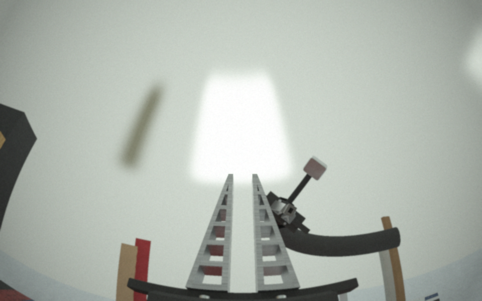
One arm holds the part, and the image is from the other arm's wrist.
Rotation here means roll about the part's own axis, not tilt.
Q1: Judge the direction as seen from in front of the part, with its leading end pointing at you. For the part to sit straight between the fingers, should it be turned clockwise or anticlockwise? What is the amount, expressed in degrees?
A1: Clockwise, 9.1°

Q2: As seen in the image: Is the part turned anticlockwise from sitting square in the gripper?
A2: Yes
